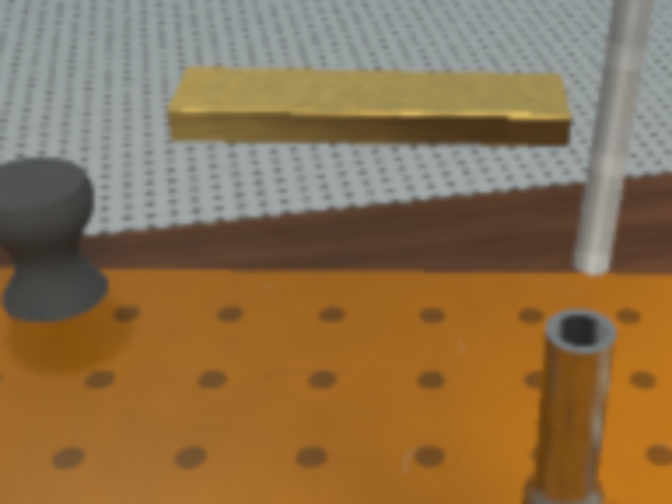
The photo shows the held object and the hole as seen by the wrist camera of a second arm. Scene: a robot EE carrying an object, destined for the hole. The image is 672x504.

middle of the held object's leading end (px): (590, 265)
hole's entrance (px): (580, 330)
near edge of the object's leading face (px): (589, 274)
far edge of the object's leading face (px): (591, 257)
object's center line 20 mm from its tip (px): (611, 136)
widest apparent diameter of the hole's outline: 52 px
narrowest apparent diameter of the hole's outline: 32 px
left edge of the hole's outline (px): (555, 327)
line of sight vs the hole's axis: 52°
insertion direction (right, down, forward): [-0.05, 0.82, 0.58]
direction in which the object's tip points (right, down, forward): [-0.12, 0.87, 0.47]
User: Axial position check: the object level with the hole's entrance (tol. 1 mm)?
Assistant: no
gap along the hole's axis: 12 mm
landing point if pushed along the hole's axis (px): (583, 331)
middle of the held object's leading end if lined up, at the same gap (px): (587, 264)
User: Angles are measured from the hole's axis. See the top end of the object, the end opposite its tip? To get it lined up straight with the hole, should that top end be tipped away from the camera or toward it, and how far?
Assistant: Toward the camera, 7 degrees.
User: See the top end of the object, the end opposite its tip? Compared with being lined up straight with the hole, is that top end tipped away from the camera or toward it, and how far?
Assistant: Away from the camera, 7 degrees.
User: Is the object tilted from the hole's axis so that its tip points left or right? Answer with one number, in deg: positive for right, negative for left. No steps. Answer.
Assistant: -3
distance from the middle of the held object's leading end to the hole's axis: 0 mm
